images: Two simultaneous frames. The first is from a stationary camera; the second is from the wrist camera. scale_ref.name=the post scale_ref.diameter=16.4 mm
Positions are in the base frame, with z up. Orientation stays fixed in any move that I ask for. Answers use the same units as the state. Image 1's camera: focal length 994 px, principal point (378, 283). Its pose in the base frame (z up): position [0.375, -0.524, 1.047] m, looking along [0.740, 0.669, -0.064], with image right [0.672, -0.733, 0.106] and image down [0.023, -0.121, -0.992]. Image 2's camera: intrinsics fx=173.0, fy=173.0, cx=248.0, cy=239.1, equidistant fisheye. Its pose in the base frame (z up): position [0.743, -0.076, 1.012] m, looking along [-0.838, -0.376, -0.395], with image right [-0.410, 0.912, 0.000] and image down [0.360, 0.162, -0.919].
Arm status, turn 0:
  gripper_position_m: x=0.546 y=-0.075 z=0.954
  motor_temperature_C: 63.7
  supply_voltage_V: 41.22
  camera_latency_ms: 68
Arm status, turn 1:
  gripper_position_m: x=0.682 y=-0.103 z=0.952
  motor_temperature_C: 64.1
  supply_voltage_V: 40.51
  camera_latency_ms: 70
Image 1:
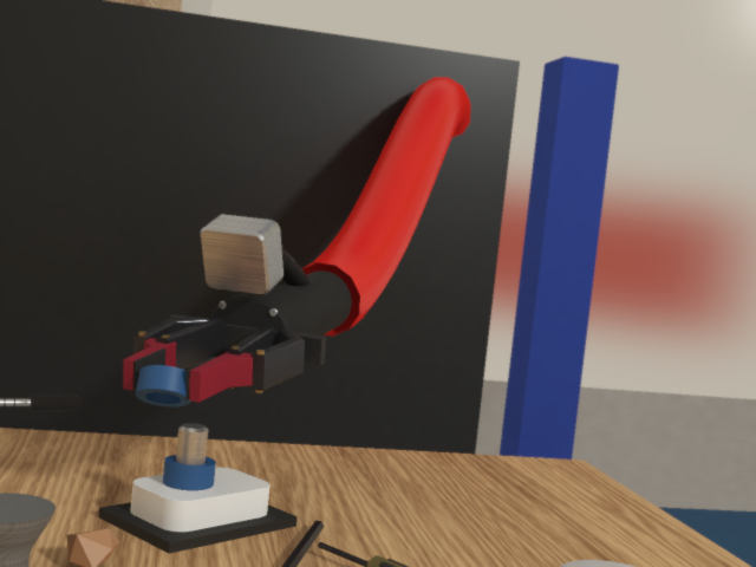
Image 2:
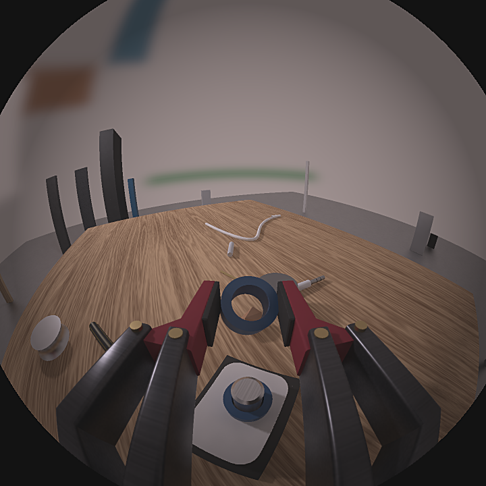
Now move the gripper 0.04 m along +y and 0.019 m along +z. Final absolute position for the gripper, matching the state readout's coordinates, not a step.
x=0.682 y=-0.063 z=0.971
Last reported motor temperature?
64.1 C
